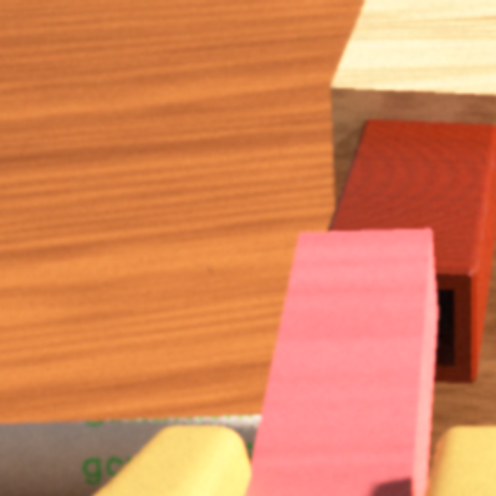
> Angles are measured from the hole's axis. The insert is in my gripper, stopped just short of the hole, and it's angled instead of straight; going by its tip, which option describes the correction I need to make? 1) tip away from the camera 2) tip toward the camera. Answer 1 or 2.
1
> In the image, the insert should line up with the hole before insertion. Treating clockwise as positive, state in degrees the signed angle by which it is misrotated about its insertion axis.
-3°
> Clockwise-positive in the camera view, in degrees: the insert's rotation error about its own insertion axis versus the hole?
-3°
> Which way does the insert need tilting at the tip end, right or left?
Right
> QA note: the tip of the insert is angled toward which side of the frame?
Left
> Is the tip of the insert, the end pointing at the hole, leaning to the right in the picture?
No
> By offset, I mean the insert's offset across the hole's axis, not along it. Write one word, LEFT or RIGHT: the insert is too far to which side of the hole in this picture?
LEFT
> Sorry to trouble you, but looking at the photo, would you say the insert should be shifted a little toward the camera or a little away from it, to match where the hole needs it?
away
